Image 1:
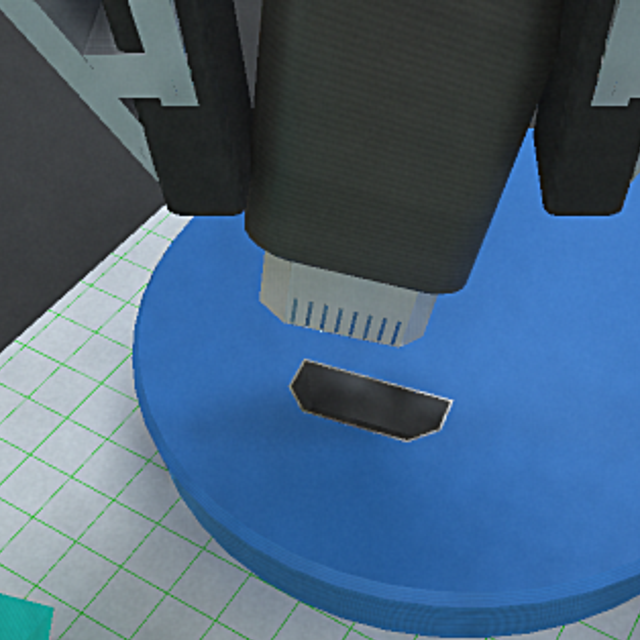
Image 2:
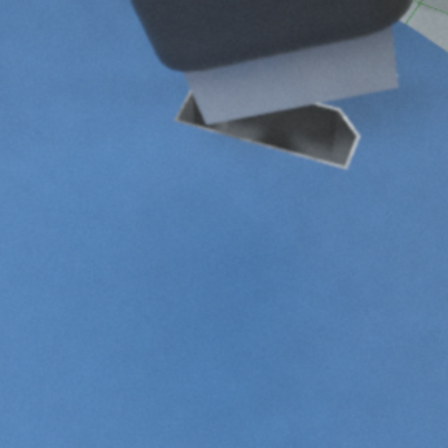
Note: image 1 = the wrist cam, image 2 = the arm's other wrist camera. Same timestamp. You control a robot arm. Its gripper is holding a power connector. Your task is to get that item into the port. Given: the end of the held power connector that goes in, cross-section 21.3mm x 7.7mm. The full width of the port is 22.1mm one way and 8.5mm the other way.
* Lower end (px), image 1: (343, 316)
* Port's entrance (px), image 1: (366, 402)
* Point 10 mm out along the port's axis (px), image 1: (363, 347)
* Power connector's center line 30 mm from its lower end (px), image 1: (406, 46)
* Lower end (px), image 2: (298, 80)
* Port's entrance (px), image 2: (270, 118)
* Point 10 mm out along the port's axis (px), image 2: (274, 53)
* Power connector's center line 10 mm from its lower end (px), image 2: (279, 9)
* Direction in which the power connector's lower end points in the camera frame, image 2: [0.26, 0.34, 0.90]
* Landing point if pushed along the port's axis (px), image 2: (292, 148)
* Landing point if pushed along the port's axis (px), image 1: (348, 376)
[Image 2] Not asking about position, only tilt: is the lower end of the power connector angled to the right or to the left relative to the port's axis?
Right
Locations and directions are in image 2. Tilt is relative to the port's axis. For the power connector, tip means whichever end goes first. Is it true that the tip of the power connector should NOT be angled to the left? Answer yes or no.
no
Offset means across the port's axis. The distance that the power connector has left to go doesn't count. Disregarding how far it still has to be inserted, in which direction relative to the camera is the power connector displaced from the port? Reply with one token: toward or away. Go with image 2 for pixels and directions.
toward
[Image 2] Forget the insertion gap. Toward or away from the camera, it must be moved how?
Away from the camera
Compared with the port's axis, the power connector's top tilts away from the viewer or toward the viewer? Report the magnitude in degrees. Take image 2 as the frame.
Toward, 5.6°
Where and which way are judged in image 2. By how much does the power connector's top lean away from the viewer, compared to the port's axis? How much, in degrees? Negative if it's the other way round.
-5.6
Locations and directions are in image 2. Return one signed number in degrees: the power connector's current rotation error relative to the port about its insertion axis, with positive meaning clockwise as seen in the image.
-20.2
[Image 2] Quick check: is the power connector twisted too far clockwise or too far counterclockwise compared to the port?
counterclockwise
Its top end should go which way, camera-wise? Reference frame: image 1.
Toward the camera.
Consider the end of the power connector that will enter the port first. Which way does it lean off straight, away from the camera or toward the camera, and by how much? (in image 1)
Toward the camera, 3.3°
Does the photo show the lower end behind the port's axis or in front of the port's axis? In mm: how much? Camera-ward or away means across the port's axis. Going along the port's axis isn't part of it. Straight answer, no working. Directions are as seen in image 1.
Behind, 5.0 mm
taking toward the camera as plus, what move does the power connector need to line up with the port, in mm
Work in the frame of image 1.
+5.0 mm
